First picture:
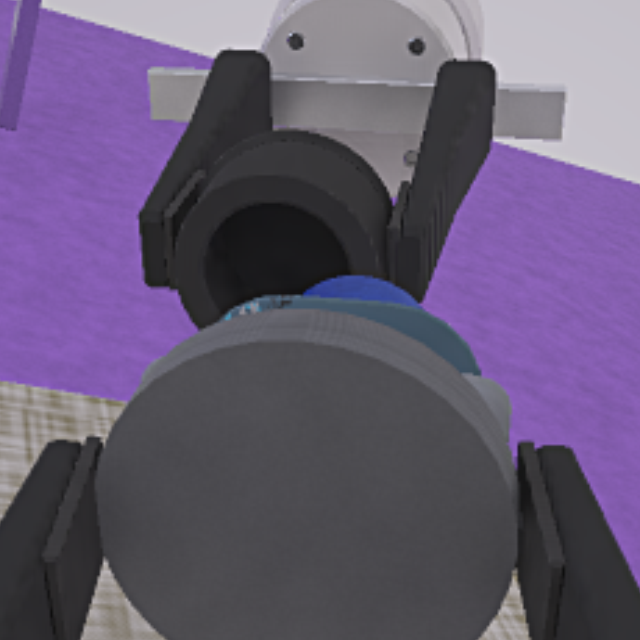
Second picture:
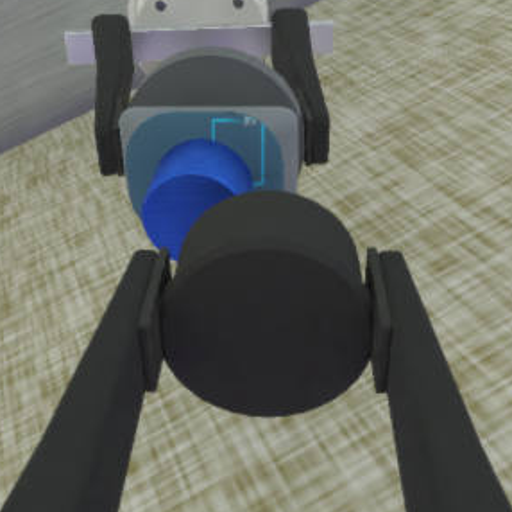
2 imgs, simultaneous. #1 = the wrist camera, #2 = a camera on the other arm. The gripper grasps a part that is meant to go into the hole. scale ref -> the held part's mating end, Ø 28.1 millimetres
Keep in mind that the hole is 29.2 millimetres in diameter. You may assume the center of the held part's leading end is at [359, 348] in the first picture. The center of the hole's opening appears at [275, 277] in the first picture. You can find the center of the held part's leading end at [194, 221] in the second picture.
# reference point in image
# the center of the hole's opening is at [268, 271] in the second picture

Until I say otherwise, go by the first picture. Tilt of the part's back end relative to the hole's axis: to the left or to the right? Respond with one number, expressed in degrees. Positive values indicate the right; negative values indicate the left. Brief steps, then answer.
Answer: Leading end at [359, 348]
50 mm back along its center line: [312, 499]
If it were straight, that would be at [318, 501]
The difference has a component of 5.7 px to the left
At about 7.12 px/mm, that's 5.7 / 7.12 = 0.8 mm
Its back end leans asin(0.8 / 50) = 1° that way, so its leading end points to the right
Answer: -1
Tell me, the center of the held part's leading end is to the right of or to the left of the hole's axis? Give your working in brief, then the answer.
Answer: Leading end at [359, 348], hole at [275, 277]
Gap along the axis ≈ 26.5 mm
Pushed straight in, it lands at [375, 289]
Its miss has a component of 97.9 px to the right
Scale that way ≈ 5.15 px/mm
Offset = 97.9 / 5.15 = 19.0 mm
Answer: Right
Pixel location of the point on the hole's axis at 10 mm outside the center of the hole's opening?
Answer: [266, 297]
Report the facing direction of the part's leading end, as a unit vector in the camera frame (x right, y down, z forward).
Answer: [0.14, -0.53, 0.83]
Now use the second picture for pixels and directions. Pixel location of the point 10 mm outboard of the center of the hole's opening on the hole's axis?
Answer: [269, 249]
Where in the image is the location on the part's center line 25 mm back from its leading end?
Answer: [205, 180]
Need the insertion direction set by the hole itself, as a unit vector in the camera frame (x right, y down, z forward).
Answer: [-0.02, 0.53, -0.84]
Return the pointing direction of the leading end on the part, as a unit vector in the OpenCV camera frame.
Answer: [-0.04, 0.54, -0.84]
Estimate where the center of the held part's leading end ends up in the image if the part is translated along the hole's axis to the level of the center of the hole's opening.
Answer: [182, 276]
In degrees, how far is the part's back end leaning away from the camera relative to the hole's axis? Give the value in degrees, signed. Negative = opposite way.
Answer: 0
